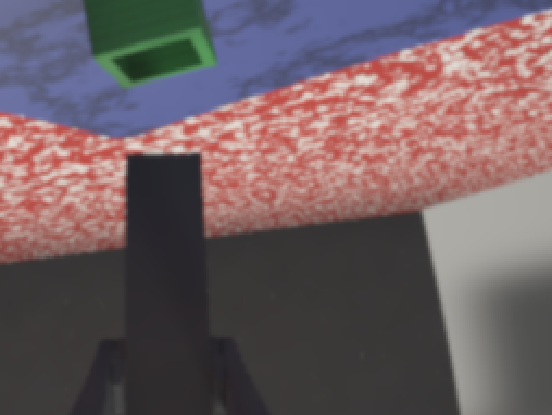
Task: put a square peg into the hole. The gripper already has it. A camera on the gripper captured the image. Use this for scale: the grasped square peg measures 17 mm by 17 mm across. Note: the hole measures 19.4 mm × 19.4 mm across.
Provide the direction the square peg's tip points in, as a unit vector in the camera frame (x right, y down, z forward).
[-0.03, -0.92, 0.38]

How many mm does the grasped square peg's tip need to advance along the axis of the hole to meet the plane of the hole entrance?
27 mm

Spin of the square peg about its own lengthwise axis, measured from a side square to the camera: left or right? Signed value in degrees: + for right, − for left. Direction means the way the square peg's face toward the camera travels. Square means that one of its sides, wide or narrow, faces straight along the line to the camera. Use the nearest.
0

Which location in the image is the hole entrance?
(158, 61)

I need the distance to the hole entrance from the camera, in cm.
16.8 cm

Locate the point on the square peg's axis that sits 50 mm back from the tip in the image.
(168, 381)

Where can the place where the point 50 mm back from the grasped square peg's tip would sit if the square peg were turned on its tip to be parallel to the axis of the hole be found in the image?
(205, 380)

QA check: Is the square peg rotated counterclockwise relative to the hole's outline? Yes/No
No

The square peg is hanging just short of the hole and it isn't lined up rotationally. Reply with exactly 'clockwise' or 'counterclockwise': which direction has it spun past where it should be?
clockwise

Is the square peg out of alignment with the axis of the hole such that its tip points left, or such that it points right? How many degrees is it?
Right, 8°

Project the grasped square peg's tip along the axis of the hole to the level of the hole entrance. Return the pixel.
(143, 65)

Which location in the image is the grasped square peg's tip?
(163, 170)

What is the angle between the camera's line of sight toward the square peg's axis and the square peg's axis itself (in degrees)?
61°

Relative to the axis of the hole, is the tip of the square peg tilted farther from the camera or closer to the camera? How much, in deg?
Farther, 17°

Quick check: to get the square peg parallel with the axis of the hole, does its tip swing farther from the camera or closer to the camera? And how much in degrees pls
Closer, 17°

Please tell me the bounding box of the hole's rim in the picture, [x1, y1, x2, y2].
[109, 37, 204, 82]

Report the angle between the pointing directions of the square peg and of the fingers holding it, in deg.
52°

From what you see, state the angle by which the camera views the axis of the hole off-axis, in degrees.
68°
